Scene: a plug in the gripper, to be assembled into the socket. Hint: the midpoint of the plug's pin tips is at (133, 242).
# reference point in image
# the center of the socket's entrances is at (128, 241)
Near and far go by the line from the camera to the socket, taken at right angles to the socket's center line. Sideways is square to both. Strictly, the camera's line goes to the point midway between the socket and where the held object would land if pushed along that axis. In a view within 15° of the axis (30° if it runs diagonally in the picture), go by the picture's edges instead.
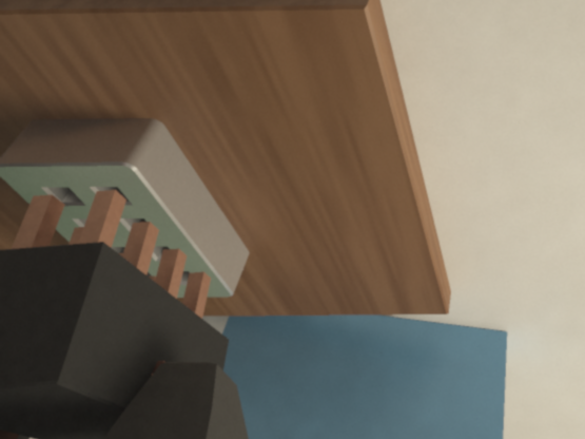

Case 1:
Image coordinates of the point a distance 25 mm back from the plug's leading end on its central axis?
(83, 410)
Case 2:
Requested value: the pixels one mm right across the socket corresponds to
6.5
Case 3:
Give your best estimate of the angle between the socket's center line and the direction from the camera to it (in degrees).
59.8°
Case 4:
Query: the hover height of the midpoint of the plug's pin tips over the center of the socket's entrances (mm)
11 mm
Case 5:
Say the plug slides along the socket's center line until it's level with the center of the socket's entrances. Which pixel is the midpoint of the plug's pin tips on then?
(164, 187)
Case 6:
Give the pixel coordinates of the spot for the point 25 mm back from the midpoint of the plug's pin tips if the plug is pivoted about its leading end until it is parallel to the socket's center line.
(44, 402)
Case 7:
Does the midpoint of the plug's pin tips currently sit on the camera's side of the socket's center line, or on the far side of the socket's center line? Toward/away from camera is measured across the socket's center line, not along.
camera's side
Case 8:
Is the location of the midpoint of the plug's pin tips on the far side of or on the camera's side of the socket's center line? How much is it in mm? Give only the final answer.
camera's side, 20 mm
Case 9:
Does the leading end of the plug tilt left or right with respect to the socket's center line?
left
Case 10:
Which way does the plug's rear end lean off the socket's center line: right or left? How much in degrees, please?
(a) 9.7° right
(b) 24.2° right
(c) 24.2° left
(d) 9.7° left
a
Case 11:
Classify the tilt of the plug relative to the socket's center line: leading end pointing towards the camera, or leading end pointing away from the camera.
towards
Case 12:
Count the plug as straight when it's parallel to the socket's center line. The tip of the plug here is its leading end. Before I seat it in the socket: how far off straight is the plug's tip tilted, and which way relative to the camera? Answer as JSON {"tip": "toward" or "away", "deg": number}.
{"tip": "toward", "deg": 2.5}
